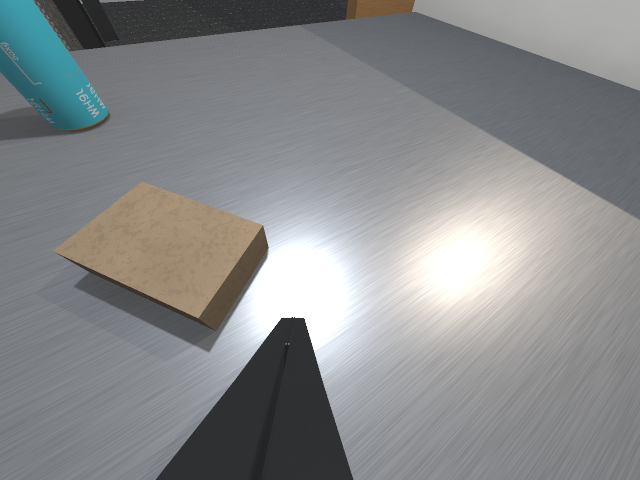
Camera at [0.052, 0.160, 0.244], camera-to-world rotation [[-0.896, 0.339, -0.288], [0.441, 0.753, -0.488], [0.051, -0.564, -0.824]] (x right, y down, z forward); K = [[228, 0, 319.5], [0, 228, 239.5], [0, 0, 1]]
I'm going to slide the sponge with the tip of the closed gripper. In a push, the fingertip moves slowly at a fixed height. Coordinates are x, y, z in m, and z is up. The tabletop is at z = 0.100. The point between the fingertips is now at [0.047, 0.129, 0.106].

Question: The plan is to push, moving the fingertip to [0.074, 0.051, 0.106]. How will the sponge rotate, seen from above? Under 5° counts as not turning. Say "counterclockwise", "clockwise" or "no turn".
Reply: counterclockwise

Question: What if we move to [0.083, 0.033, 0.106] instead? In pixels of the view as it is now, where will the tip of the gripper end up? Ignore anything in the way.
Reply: [195, 229]
